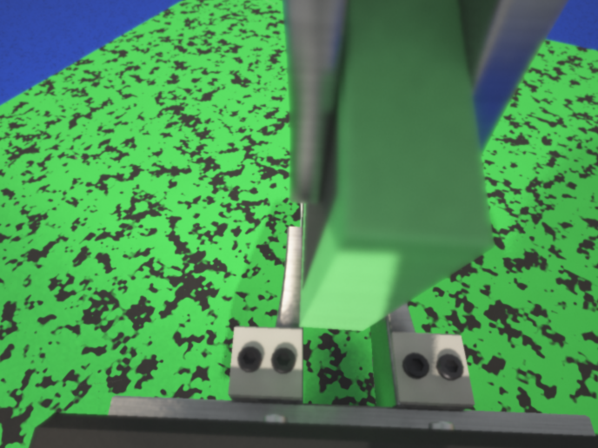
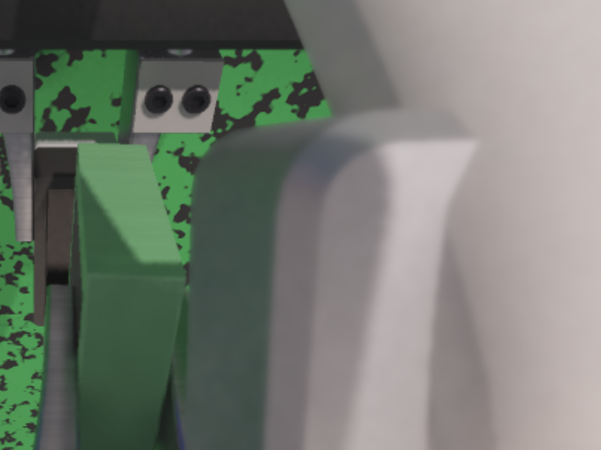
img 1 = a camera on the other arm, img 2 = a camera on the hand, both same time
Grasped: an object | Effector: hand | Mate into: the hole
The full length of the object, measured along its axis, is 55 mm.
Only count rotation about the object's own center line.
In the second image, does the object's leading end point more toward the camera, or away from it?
Away
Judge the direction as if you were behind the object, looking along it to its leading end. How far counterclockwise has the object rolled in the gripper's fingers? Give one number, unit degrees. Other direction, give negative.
-0.1
